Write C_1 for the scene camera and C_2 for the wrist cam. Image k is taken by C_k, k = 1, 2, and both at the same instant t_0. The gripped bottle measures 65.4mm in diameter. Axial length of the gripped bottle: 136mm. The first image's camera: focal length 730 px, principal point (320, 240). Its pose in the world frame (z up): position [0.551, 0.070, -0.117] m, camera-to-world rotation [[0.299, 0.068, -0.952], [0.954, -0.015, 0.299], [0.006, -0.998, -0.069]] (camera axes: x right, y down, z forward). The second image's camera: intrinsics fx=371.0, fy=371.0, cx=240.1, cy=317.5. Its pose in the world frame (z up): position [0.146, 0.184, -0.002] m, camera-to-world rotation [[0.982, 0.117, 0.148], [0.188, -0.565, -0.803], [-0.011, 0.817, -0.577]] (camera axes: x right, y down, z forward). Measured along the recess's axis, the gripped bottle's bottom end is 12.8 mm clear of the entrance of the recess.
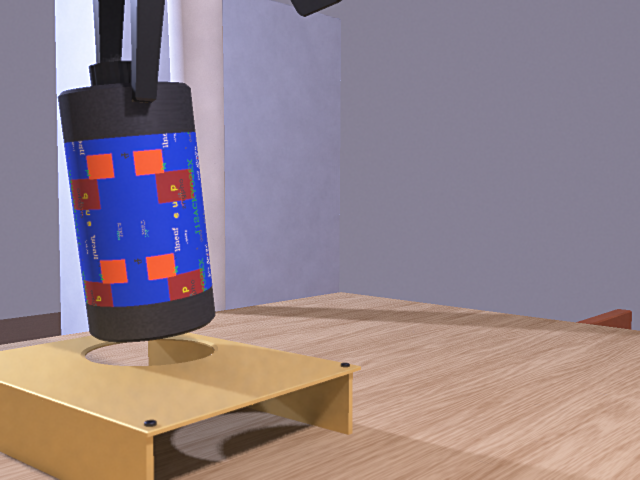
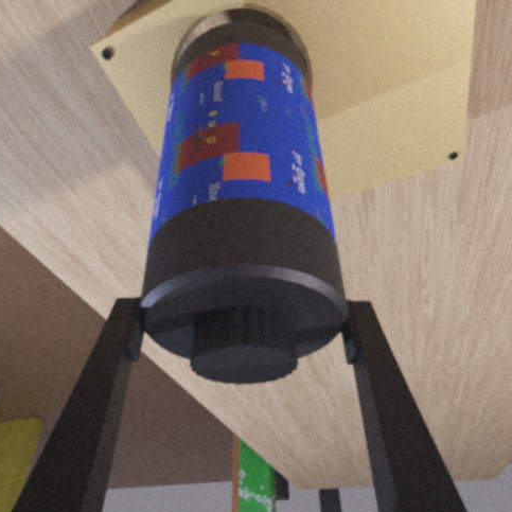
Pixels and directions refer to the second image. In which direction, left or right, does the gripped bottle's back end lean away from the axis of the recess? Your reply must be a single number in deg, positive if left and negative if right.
-1
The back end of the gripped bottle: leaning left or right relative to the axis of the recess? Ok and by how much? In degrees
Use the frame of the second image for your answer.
right, 1 degree
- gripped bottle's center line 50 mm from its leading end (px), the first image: (142, 232)
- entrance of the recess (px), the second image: (241, 92)
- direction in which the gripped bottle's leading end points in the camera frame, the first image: [0.09, 0.99, 0.14]
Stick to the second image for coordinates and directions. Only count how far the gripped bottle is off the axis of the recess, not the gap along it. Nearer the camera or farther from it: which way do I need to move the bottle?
Farther from it.
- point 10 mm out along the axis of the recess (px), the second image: (241, 101)
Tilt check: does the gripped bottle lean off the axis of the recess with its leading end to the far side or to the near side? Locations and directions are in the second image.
near side
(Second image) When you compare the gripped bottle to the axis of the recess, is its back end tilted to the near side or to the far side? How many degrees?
far side, 7 degrees
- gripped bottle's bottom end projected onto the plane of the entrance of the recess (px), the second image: (240, 87)
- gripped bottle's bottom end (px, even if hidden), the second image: (240, 100)
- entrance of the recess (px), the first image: (150, 350)
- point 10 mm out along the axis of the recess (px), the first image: (150, 331)
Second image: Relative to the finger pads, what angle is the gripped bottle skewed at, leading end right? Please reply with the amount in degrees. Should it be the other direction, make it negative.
-1
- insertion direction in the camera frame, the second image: [0.01, -0.82, 0.58]
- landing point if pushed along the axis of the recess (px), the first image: (154, 349)
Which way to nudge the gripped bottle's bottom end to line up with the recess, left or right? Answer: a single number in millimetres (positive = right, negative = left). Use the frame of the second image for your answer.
0
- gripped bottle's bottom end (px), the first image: (154, 325)
